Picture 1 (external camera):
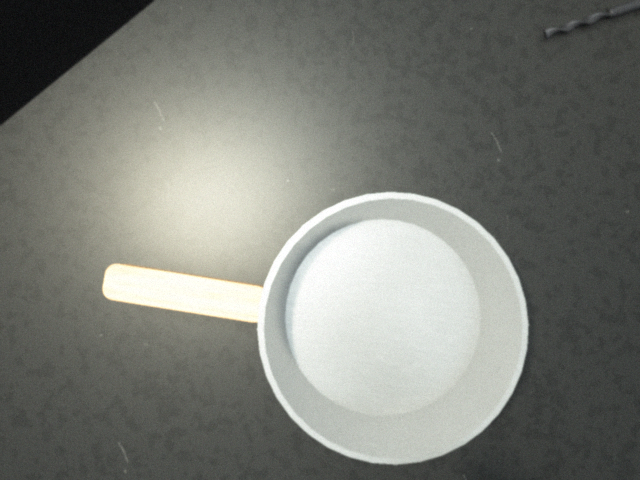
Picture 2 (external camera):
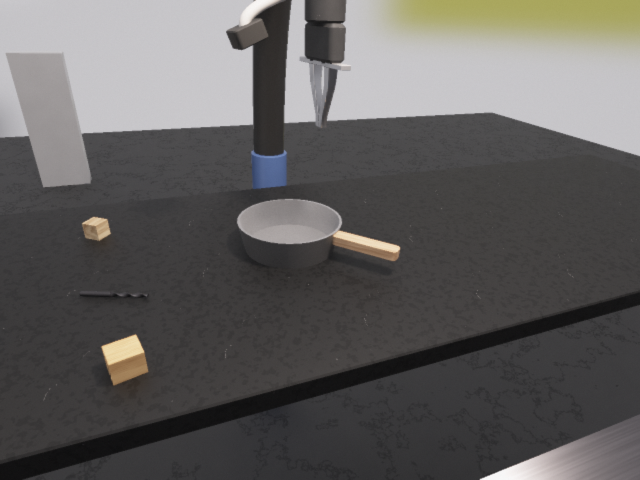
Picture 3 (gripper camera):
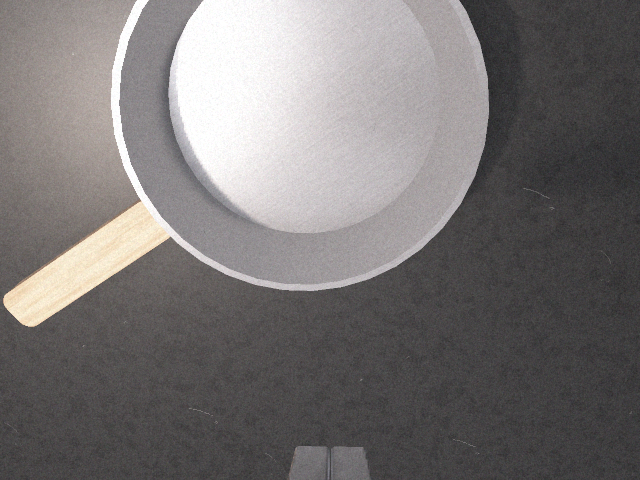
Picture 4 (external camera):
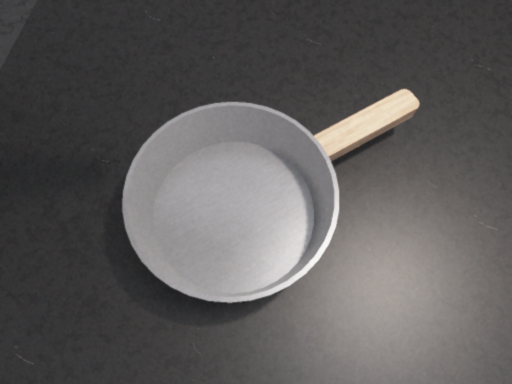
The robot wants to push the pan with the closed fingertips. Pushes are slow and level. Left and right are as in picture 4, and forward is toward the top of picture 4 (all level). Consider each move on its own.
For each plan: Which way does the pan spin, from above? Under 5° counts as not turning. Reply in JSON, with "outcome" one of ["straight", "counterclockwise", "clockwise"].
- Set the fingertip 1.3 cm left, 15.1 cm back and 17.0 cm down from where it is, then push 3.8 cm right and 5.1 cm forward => {"outcome": "counterclockwise"}
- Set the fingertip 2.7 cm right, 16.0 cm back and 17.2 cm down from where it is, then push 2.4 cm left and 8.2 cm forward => {"outcome": "clockwise"}
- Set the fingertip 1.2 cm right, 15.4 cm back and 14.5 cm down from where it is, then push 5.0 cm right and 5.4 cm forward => {"outcome": "counterclockwise"}
